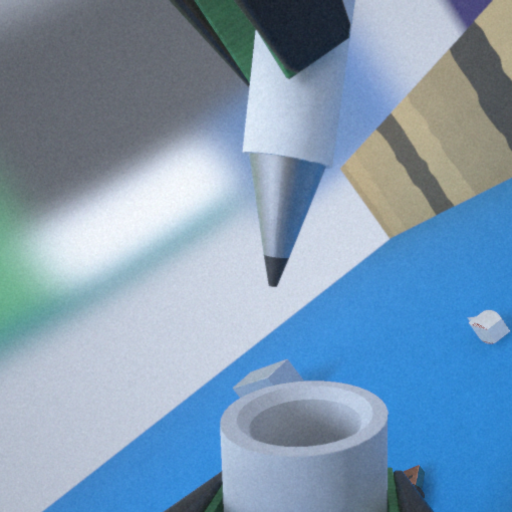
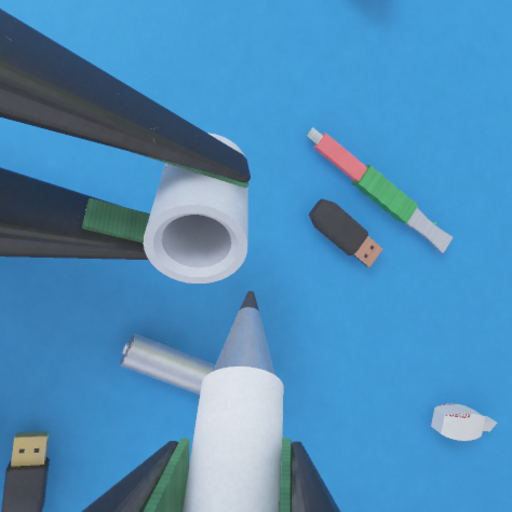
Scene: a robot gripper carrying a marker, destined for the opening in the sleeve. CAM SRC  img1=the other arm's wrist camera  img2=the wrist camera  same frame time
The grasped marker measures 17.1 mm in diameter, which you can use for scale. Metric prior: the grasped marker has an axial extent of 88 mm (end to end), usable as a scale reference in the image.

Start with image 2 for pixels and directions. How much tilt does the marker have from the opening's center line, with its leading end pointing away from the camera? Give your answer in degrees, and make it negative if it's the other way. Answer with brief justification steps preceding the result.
If it were straight, the marker would be seen about 45° from end-on
It's seen about 53° from end-on
Its rear end leans 53 - 45 = 8° away from the camera, so its leading end points toward the camera
=> -8
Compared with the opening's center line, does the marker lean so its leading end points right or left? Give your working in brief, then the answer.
Leading end at [250, 292]
30 mm back along its center line: [240, 412]
If it were straight, that would be at [250, 401]
The difference has a component of 8.3 px left
At about 5.03 px/mm, that's 8.3 / 5.03 = 1.7 mm
Its rear end leans asin(1.7 / 30) = 3° that way, so its leading end points right
=> Right
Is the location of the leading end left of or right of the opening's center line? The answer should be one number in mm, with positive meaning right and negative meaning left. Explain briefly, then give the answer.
Leading end at [250, 292], opening at [196, 246]
Gap along the axis ≈ 20.2 mm
Pushed straight in, it lands at [250, 241]
Its miss has a component of 54.1 px right
Scale that way ≈ 3.6 px/mm
Offset = 54.1 / 3.6 = 15.0 mm
=> 15.0
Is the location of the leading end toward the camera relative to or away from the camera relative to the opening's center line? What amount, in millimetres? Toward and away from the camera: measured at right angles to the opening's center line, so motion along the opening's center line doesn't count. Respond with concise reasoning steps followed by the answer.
Image 2: leading end at [250, 292], opening at [196, 246]
Image 1: leading end at [272, 286], opening at [306, 411]
Let g be the gap along the axis, d the offset away from image 2's camera, and s the offset to the right in image 2
s ≈ 15.0 mm
In image 2 it looks 9.6 mm out along the axis: 0.64 g + 0.76 d - 0.07 s = 9.6
In image 1 it looks 24.2 mm out along the axis: 0.91 g + 0.09 d + 0.41 s = 24.2
Solving: g = 20.1 mm, d = -2.9 mm
=> Toward, 2.9 mm
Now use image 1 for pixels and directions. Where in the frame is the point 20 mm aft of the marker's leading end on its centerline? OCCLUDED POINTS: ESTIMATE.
[285, 185]
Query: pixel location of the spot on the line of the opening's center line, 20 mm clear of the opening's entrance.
[304, 299]
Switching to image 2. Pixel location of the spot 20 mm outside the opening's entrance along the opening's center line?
[188, 298]
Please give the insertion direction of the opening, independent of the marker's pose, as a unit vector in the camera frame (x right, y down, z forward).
[-0.08, -0.59, 0.80]
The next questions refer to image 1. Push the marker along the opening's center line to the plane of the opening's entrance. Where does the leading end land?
[275, 383]
